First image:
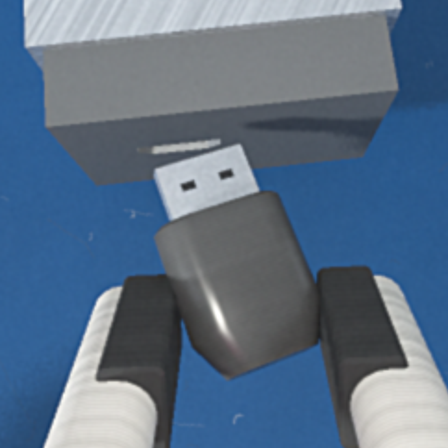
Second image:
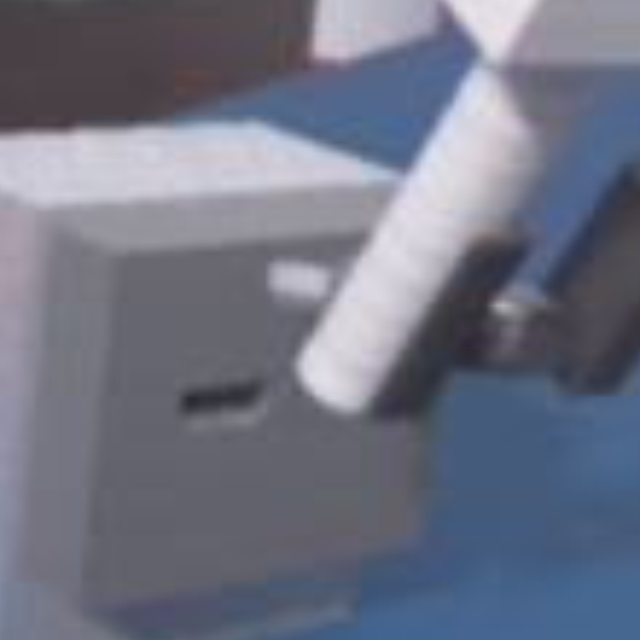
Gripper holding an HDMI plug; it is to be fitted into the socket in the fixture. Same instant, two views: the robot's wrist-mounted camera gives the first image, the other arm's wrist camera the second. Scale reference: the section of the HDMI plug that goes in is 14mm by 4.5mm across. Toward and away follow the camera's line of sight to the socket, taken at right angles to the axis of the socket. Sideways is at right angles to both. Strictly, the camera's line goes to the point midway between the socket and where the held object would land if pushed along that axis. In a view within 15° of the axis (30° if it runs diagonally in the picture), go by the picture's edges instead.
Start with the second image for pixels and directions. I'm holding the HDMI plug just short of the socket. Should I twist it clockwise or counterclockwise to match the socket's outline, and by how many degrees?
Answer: Counterclockwise, 13 degrees.
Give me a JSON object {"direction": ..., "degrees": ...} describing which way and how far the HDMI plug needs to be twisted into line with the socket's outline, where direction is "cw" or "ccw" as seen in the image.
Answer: {"direction": "ccw", "degrees": 13}
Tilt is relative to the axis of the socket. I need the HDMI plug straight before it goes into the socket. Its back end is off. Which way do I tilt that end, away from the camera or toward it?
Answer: Toward the camera.
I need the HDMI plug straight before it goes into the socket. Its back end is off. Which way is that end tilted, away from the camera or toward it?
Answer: Away from the camera.
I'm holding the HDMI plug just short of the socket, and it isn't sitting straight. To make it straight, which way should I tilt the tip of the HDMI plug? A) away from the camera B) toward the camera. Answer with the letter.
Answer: A
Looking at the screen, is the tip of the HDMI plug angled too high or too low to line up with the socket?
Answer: Too low
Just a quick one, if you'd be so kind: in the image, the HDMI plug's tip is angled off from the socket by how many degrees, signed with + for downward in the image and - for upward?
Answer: +10°
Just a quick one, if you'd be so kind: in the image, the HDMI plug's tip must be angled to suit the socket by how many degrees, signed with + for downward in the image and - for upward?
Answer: -10°
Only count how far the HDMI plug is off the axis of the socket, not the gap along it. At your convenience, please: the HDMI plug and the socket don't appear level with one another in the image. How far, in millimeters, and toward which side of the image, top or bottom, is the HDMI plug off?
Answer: Toward the top, 16 mm
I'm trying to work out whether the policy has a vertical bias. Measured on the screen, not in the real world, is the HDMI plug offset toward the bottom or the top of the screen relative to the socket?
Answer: Top
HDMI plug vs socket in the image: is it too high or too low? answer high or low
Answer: high
